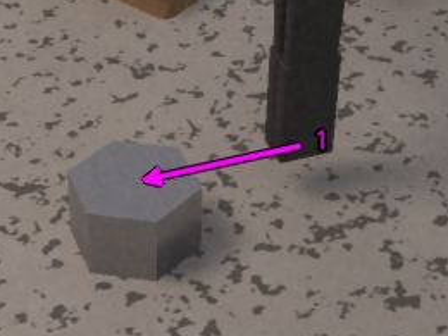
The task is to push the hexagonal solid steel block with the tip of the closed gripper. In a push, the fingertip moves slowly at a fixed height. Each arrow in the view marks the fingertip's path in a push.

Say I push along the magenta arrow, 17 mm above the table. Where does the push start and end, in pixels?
From (298, 146) to (145, 179)

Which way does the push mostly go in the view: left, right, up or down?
left

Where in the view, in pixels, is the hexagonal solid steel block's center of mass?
(134, 209)

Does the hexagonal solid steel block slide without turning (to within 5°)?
No.
